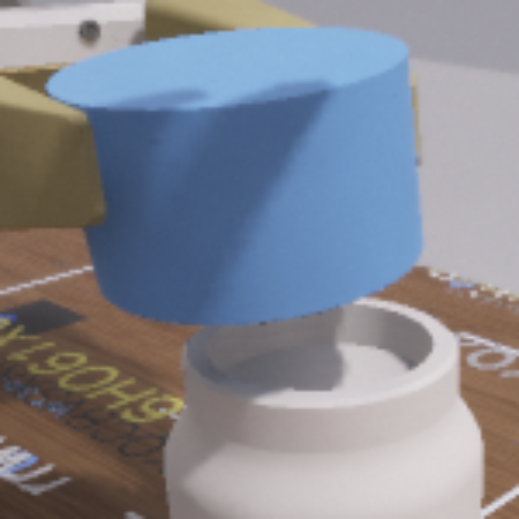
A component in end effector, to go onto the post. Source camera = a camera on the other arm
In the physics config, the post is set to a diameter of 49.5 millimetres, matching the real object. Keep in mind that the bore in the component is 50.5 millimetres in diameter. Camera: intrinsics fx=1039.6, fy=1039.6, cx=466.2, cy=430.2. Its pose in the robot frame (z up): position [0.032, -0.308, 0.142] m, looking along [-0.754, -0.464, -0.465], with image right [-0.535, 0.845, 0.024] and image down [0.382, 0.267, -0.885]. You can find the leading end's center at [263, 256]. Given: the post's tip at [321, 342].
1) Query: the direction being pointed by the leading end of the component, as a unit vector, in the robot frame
[-0.10, 0.03, -0.99]

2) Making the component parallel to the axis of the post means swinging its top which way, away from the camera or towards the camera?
away

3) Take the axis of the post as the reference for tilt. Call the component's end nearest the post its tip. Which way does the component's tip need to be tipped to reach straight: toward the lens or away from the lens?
Toward the lens, by 3°.

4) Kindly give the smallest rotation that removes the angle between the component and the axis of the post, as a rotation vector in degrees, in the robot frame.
[-2, -6, 0]

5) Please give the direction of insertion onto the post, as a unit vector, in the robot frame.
[0.00, 0.00, -1.00]

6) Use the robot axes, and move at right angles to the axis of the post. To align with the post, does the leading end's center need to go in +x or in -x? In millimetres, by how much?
-x, 7.2 mm

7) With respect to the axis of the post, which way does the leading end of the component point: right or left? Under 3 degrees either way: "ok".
right

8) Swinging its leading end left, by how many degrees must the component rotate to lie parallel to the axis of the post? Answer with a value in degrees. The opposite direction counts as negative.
5
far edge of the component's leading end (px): [263, 204]
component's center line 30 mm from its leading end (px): [233, 75]
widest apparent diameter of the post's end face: 265 px
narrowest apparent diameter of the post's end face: 103 px
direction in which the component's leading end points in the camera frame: [0.06, 0.85, 0.52]
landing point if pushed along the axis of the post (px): [270, 347]
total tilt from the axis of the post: 6 degrees
